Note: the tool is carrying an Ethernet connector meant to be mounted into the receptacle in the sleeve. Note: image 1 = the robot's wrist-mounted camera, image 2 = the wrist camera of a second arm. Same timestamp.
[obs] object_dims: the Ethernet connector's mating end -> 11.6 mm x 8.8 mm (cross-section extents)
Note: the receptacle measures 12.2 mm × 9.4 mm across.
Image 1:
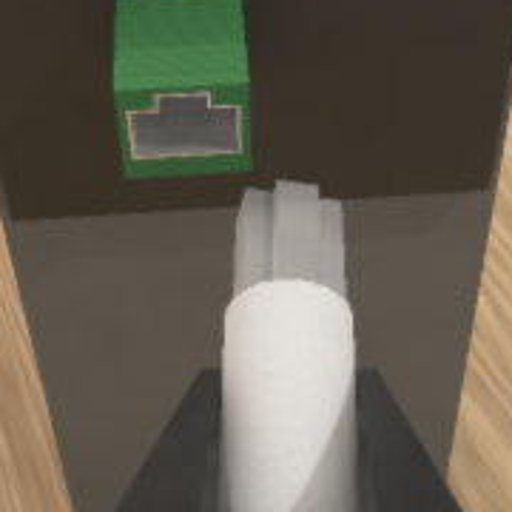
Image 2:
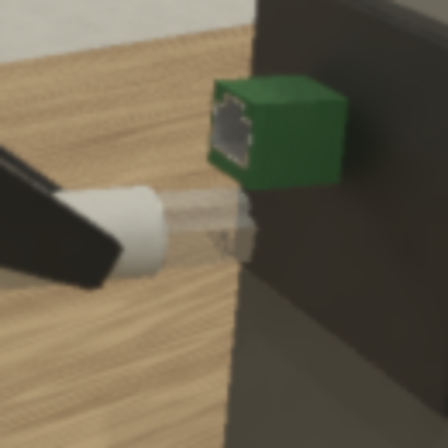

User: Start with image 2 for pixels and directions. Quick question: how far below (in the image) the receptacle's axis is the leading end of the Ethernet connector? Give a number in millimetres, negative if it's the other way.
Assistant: 14.6

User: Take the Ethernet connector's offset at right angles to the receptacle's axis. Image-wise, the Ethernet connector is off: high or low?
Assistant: Low

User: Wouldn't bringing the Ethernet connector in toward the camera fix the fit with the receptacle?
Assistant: No

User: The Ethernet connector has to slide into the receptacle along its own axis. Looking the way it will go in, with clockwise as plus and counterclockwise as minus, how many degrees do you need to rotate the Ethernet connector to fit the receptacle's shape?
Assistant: -12°

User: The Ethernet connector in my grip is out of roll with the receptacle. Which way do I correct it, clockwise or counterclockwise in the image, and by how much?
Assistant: Counterclockwise, by 12°.

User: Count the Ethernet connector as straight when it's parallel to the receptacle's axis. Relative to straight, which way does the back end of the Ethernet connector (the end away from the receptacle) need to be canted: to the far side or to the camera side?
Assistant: Camera side

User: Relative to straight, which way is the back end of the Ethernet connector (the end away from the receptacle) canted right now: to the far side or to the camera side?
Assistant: Far side
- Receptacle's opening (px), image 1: x=185, y=132
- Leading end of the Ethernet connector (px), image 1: x=288, y=211
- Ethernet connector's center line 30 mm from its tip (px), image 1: x=288, y=436
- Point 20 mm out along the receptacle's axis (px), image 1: x=189, y=268
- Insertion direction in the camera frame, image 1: [-0.09, -0.68, 0.73]
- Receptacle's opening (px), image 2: x=230, y=134
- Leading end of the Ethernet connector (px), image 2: x=240, y=224
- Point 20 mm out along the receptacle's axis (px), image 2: x=119, y=141
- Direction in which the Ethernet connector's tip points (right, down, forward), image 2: [0.93, -0.06, 0.37]
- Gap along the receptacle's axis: 3.2 mm
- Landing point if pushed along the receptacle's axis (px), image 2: x=258, y=222
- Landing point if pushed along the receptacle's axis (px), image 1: x=286, y=191

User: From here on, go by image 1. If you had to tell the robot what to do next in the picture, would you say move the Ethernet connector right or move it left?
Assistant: I'd say move it left.

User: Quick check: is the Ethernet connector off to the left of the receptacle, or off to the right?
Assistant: It's off to the right.
